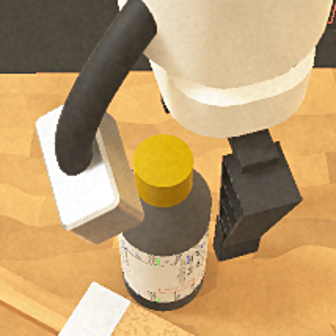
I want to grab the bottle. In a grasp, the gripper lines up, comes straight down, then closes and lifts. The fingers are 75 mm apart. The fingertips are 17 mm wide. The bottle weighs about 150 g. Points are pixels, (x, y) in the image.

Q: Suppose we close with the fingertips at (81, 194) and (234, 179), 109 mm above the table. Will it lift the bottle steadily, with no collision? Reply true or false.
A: true
